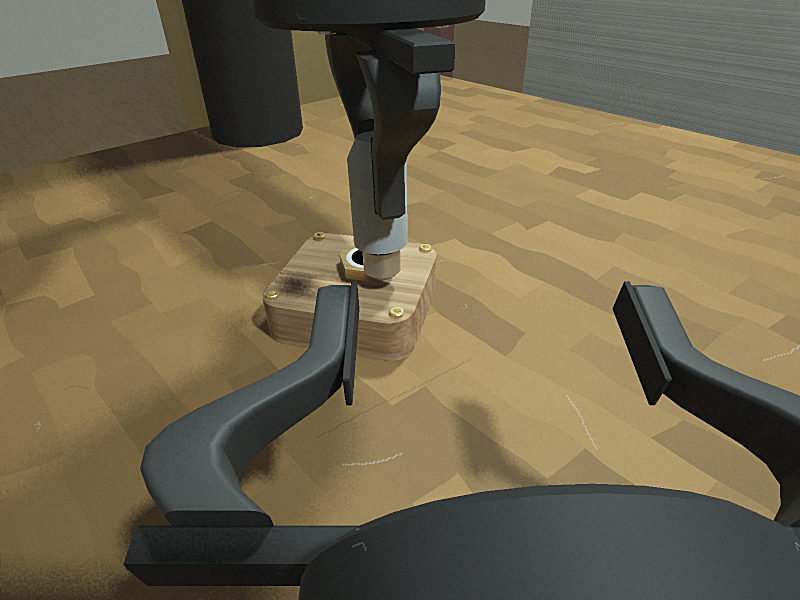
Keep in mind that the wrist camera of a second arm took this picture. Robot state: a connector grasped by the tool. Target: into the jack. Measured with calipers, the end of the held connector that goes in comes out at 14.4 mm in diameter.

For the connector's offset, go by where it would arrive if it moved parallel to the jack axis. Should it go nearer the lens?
No
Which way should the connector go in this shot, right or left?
It should go left.
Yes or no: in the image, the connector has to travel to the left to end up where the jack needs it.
Yes
